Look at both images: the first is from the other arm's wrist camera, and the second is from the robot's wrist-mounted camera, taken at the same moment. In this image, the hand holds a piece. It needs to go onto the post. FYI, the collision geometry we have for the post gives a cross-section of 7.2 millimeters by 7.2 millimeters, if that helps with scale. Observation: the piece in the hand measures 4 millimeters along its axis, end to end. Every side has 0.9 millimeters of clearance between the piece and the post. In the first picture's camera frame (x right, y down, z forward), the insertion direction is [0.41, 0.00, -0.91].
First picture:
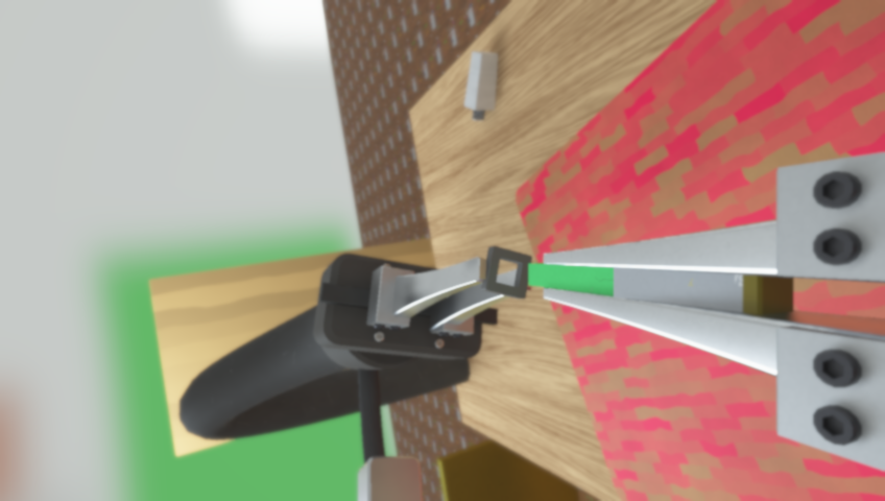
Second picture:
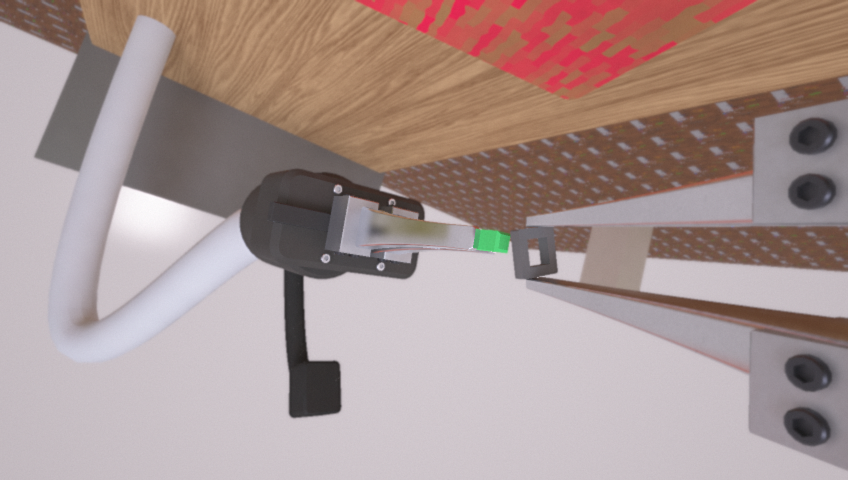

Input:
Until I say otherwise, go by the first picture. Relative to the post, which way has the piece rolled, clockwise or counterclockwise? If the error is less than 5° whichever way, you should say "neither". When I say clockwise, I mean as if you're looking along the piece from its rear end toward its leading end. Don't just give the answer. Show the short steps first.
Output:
Across its leading end, its midline runs from (505, 294) to (513, 250)
Matched to the post, that would run from (511, 295) to (508, 249)
So it's rolled about 14° counterclockwise
So: counterclockwise
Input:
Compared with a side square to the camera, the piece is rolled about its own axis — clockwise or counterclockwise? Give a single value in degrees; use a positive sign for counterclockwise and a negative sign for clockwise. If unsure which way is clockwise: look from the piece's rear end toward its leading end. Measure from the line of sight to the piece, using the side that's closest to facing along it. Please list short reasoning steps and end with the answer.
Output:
Across its leading end, its midline runs from (505, 294) to (513, 250)
Square to the camera, that would run from (513, 294) to (506, 250)
So it's rolled about 21° counterclockwise
So: 21
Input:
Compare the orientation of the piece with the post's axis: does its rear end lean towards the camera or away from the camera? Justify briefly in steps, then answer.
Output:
Leading end at (509, 272)
10 mm back along its center line: (497, 274)
If it were straight, that would be at (494, 271)
The difference has a component of 2.5 px away from the camera
At about 2.3 px/mm, that's 2.5 / 2.3 = 1.1 mm
Its rear end leans asin(1.1 / 10) = 6° that way, so its leading end points towards the camera
So: away
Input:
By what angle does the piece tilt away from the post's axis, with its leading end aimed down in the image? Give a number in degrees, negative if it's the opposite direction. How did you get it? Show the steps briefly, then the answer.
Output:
Leading end at (509, 272)
10 mm back along its center line: (497, 274)
If it were straight, that would be at (494, 271)
The difference has a component of 2.9 px down in the image
At about 2.69 px/mm, that's 2.9 / 2.69 = 1.1 mm
Its rear end leans asin(1.1 / 10) = 6° that way, so its leading end points up in the image
So: -6
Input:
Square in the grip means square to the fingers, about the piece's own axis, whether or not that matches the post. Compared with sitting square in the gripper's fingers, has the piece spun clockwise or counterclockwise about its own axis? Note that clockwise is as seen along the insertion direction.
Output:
counterclockwise
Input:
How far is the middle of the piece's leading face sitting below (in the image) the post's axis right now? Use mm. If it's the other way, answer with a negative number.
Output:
0.2
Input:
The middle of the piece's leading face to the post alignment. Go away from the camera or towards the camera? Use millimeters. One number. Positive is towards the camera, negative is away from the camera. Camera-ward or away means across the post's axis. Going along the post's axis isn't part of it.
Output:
-2.5
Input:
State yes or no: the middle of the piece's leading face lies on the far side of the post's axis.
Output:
no
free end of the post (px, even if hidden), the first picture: (535, 273)
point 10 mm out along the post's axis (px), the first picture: (518, 272)
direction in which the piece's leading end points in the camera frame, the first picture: [0.32, -0.12, -0.94]
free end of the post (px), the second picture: (504, 242)
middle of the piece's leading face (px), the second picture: (529, 252)
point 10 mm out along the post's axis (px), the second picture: (526, 244)
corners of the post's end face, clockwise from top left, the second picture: (500, 233), (510, 236), (508, 250), (498, 248)
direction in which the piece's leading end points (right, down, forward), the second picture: [-0.52, 0.06, 0.85]
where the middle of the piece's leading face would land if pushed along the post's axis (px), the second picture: (503, 249)
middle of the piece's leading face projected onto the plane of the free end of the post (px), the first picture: (529, 274)
